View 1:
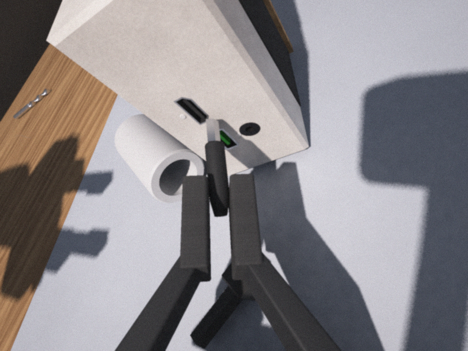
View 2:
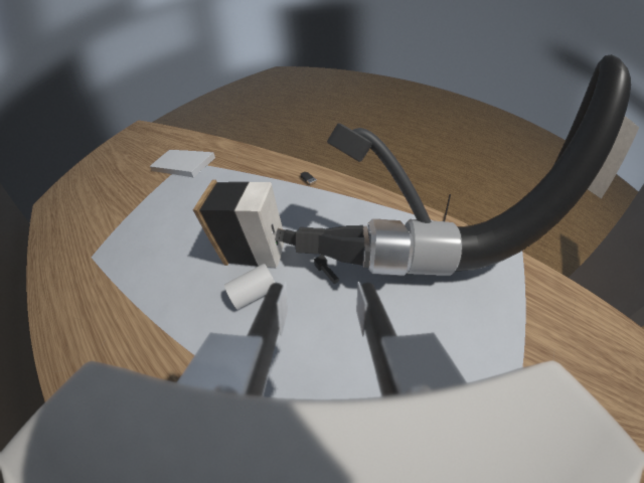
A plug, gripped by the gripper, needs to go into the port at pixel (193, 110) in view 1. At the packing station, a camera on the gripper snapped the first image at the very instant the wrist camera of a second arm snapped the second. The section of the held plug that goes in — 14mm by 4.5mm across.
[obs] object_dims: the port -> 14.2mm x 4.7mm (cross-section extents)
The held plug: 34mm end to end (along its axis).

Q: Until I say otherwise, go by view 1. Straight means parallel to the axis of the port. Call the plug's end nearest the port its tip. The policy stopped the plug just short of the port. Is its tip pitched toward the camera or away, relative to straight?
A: Its tip is pitched toward the camera.
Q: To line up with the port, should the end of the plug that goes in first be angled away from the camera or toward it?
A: away
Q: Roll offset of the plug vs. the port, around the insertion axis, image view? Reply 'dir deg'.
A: cw 33
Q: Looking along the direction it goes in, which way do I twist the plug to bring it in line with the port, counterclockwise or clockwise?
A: Twist it 33° counterclockwise.
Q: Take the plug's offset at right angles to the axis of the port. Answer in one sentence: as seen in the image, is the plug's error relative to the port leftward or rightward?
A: Its error is rightward.
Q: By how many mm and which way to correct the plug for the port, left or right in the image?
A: 7 mm left
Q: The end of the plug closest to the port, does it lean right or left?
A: It leans left.
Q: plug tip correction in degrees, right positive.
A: 4
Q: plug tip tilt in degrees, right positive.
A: -4
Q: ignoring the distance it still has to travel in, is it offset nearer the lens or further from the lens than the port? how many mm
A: further from the lens, 7 mm
